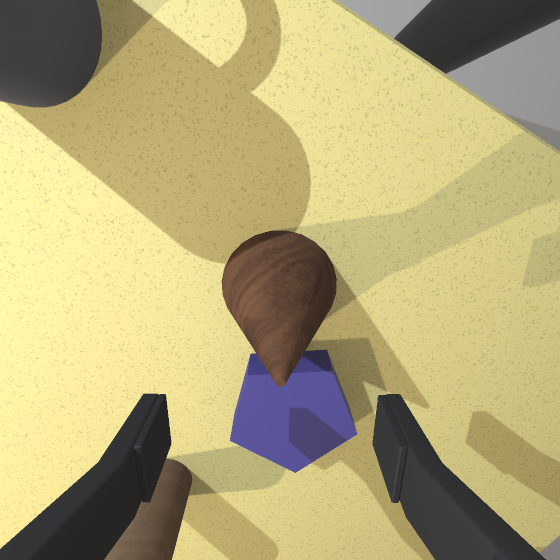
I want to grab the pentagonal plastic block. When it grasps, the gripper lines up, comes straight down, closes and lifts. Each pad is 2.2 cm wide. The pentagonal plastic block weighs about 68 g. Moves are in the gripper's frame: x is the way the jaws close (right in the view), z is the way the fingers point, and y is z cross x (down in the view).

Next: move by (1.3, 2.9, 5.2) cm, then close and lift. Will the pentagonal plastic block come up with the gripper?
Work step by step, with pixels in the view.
Open fingertips: (227, 394) and (368, 394)
Their height above the table: 2.6 cm
Way in: clear.
Between the pads: nothing. They close 0.4 cm short of it.
Answer: No.
